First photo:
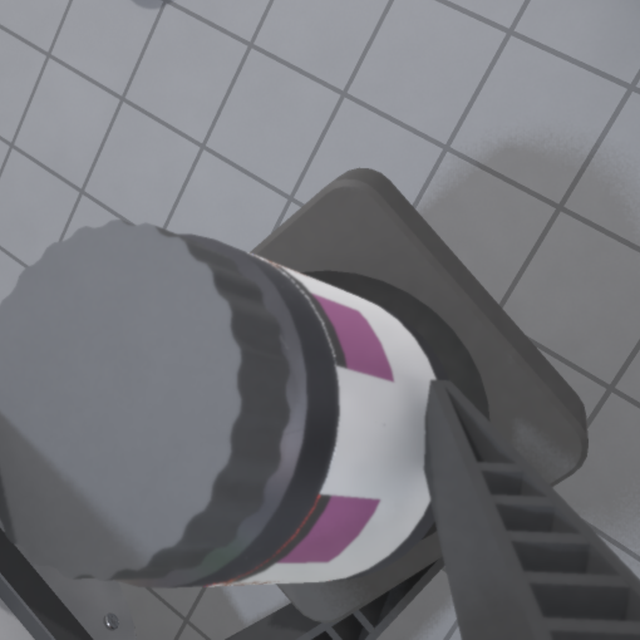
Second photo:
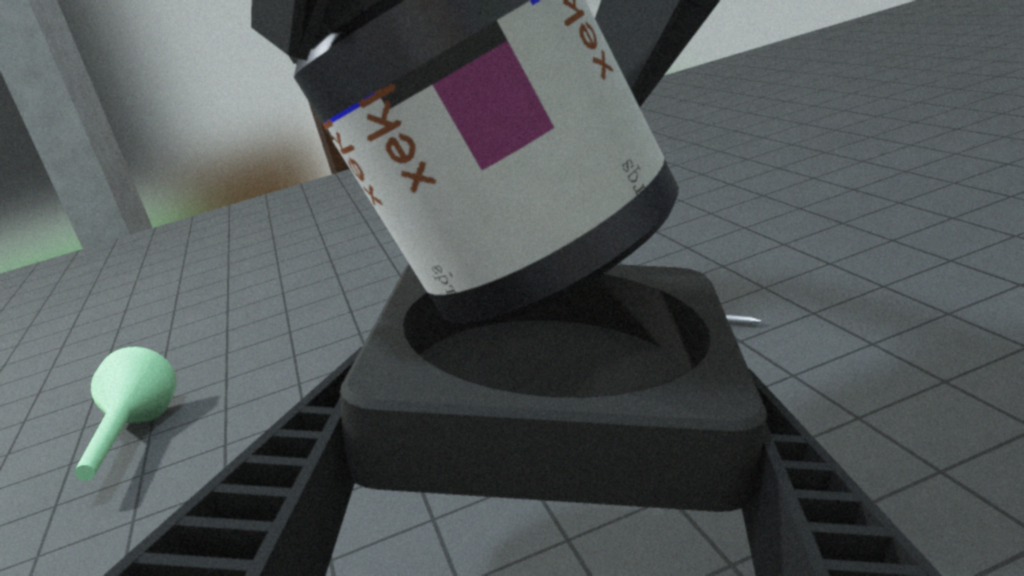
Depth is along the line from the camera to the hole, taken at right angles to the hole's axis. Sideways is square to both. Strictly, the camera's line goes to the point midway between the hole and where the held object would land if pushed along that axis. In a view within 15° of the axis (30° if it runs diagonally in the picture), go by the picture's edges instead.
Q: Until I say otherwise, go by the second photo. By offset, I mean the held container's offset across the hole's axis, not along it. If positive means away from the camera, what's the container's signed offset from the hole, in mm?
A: +2.9 mm
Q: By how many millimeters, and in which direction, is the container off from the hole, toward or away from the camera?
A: 2.9 mm away from the camera
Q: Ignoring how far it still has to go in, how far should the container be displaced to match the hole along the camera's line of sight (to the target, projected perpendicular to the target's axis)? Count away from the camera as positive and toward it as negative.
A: -2.9 mm
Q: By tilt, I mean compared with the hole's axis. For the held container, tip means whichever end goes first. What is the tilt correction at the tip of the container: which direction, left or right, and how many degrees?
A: Left, 31.0°
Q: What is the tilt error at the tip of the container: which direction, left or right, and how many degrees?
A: Right, 31.0°
